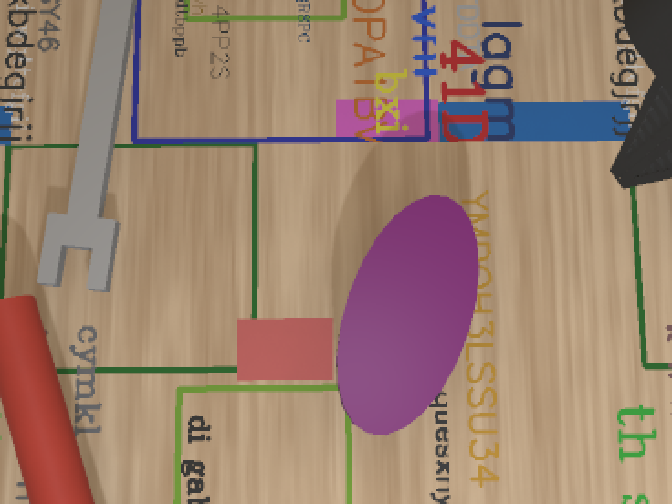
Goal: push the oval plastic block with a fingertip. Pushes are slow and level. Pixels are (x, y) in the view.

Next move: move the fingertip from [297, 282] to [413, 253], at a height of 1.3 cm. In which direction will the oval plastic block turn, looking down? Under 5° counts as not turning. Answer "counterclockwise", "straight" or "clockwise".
clockwise
